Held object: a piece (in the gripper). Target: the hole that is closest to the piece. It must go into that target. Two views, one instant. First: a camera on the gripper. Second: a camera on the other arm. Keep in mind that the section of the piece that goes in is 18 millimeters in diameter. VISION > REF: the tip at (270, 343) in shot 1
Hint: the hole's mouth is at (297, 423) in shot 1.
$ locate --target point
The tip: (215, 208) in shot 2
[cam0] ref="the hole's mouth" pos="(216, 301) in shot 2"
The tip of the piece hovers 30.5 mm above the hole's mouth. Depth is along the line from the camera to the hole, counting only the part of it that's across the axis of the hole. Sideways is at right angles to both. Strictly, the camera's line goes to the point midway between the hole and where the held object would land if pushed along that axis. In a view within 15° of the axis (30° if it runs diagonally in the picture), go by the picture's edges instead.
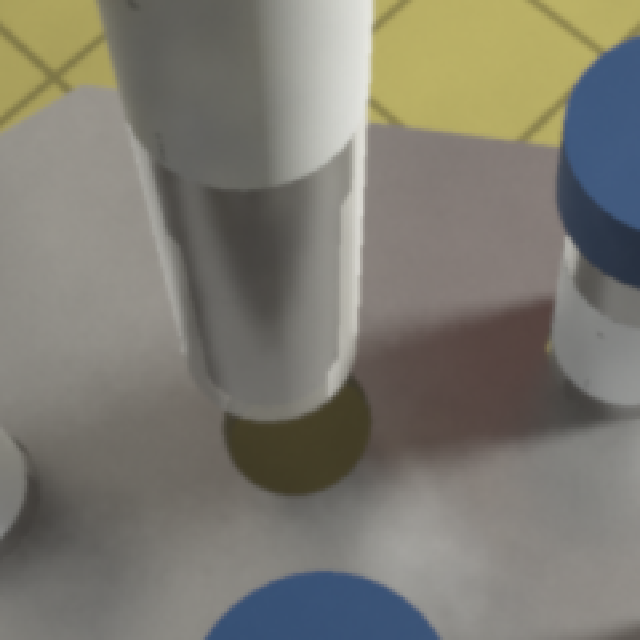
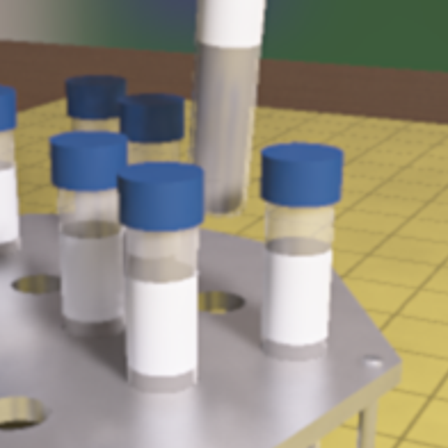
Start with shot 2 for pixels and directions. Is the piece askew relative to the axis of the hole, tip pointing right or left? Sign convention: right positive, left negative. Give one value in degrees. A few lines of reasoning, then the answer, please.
Tip at (215, 208)
50 mm back along its center line: (228, 39)
If it were straight, that would be at (217, 36)
The difference has a component of 10.1 px right
At about 3.58 px/mm, that's 10.1 / 3.58 = 2.8 mm
Its top leans asin(2.8 / 50) = 3° that way, so its tip points left
Answer: -3
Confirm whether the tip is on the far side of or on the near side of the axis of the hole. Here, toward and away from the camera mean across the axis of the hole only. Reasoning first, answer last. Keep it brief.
Shot 2: tip at (215, 208), hole at (216, 301)
Shot 1: tip at (270, 343), hole at (297, 423)
Let g be the gap along the axis, d the offset away from shot 2's camera, and s the offset to the right in shot 2
s ≈ -0.7 mm
In shot 2 it looks 28.1 mm out along the axis: 0.93 g + 0.36 d = 28.1
In shot 1 it looks 0.3 mm across the axis (right is positive): -0.77 d + 0.63 s = 0.3
Solving: g = 30.6 mm, d = -1.0 mm
Answer: Near side
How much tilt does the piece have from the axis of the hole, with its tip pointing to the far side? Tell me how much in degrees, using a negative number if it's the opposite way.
+4
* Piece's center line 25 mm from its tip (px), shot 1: (260, 235)
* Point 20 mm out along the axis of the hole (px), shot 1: (277, 369)
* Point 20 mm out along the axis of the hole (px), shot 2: (217, 240)
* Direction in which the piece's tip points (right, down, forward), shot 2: [-0.05, 0.88, 0.47]
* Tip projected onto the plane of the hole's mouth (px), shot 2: (214, 302)
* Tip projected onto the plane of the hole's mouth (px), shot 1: (301, 430)
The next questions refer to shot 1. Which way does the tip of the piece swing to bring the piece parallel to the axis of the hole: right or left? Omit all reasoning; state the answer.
Right
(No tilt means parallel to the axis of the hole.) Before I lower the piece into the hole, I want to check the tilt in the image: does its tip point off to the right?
No
